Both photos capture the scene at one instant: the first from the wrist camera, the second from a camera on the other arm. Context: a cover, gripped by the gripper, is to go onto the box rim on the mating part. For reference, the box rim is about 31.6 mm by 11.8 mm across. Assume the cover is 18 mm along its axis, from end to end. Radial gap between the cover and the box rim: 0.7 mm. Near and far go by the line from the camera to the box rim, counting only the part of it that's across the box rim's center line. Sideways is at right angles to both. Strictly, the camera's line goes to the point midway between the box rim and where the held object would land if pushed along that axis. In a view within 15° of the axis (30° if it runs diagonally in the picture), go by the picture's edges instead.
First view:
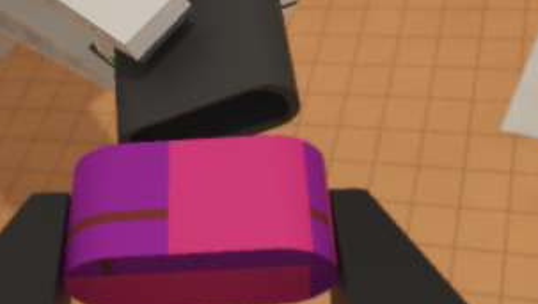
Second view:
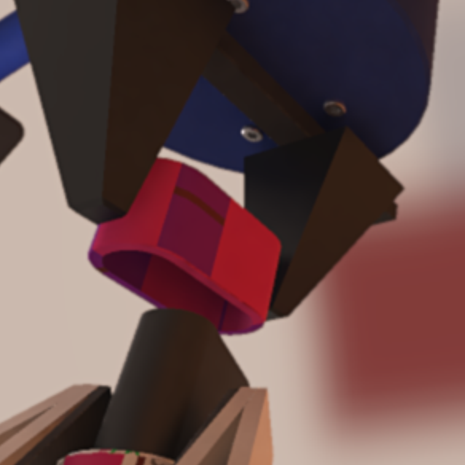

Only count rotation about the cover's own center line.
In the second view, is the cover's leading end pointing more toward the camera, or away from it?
Toward

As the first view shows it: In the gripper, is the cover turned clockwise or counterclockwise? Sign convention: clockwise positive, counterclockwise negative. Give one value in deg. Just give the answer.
-5

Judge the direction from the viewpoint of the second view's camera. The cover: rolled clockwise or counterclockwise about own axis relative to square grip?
Clockwise
